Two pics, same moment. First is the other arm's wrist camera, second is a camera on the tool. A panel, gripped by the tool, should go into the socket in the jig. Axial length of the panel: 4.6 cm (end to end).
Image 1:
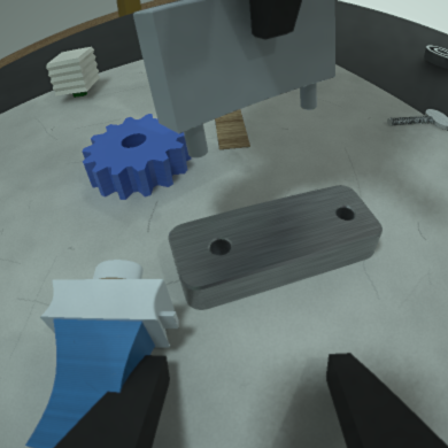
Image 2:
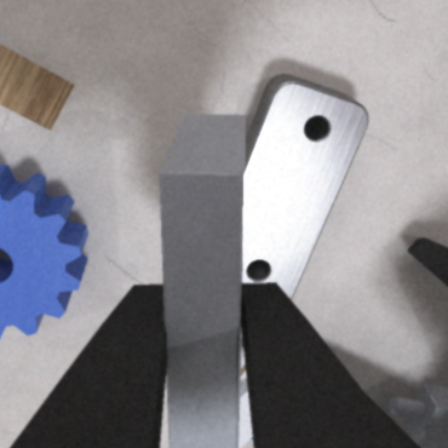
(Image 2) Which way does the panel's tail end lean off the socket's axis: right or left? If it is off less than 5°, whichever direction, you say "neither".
left

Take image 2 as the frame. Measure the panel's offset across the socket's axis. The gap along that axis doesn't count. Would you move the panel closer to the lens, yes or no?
No

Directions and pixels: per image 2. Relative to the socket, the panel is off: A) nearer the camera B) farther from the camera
A

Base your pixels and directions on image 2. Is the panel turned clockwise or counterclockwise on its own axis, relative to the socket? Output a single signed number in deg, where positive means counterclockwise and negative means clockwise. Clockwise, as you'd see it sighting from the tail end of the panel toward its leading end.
+19.1

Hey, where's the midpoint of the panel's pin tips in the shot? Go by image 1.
(258, 127)

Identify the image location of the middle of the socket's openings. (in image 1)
(286, 228)

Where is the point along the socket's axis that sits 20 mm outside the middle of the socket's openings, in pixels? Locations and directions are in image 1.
(290, 182)

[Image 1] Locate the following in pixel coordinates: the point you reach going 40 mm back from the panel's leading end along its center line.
(246, 8)

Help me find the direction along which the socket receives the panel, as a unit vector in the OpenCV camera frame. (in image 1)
[-0.01, 0.59, 0.81]

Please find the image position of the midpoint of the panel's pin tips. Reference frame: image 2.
(219, 227)

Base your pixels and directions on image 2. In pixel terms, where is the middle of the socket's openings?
(286, 202)

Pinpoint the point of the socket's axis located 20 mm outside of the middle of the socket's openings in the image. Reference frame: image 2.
(301, 232)

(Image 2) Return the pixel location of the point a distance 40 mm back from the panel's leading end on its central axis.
(204, 330)

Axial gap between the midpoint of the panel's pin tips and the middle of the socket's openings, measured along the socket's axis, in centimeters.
2.73 cm

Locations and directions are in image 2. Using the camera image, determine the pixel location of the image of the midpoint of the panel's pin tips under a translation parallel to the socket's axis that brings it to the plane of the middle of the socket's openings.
(212, 186)

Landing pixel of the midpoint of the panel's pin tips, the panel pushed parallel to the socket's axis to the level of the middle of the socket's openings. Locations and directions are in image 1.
(258, 189)

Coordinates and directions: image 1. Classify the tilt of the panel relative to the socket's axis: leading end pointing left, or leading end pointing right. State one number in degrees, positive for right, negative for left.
+5.7
